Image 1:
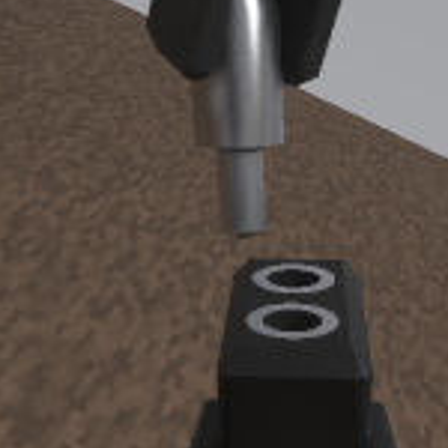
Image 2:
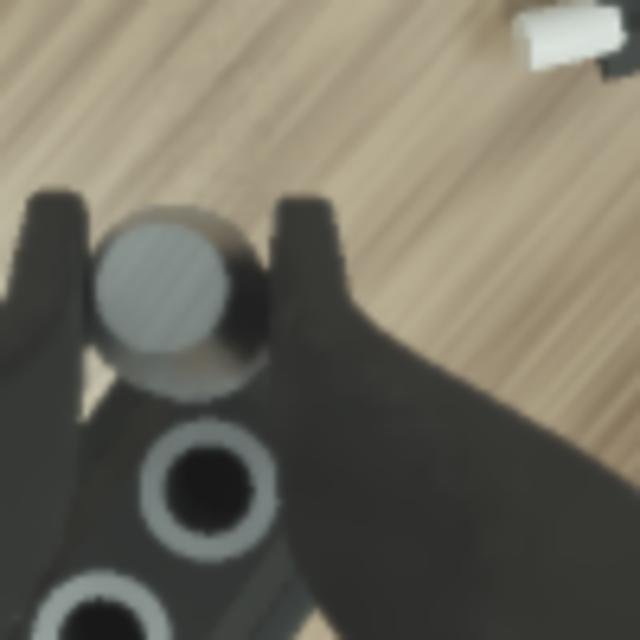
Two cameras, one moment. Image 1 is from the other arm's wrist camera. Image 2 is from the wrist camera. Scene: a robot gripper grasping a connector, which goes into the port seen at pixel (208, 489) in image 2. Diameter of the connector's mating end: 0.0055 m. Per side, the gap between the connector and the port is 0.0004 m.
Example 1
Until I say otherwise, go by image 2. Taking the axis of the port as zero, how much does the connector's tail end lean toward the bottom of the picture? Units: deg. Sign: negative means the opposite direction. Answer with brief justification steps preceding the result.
Leading end at (207, 325)
30 mm back along its center line: (165, 291)
If it were straight, that would be at (146, 361)
The difference has a component of 70.2 px toward the top of the picture
At about 18.74 px/mm, that's 70.2 / 18.74 = 3.7 mm
Its tail end leans asin(3.7 / 30) = 7° that way, so its leading end points toward the bottom of the picture
=> -7

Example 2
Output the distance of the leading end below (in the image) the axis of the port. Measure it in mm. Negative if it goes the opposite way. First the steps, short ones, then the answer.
Leading end at (207, 325), port at (208, 489)
Gap along the axis ≈ 2.1 mm
Pushed straight in, it lands at (211, 323)
Its miss has a component of 166.6 px toward the top of the picture
Scale that way ≈ 14.81 px/mm
Offset = 166.6 / 14.81 = 11.2 mm
=> -11.2

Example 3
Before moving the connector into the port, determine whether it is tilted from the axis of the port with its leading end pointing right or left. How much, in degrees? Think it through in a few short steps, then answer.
Leading end at (207, 325)
30 mm back along its center line: (165, 291)
If it were straight, that would be at (146, 361)
The difference has a component of 18.9 px right
At about 18.57 px/mm, that's 18.9 / 18.57 = 1.0 mm
Its tail end leans asin(1.0 / 30) = 2° that way, so its leading end points left
=> 2° left
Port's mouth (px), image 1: (293, 278)
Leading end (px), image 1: (242, 235)
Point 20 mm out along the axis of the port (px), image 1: (296, 101)
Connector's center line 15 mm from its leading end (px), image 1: (237, 108)
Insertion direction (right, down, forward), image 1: [-0.01, 0.91, 0.41]
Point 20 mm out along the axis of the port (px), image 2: (171, 537)
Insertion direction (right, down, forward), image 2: [0.08, 0.02, 1.00]
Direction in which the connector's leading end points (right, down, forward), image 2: [0.04, 0.15, 0.99]
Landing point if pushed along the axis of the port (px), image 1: (242, 251)

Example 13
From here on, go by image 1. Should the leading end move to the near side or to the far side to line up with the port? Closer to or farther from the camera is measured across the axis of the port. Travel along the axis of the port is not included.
Near side

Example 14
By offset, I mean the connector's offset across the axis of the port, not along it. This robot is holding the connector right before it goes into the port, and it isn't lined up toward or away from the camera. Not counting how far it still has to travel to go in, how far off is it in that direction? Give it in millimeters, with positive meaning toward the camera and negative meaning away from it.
-9.5 mm
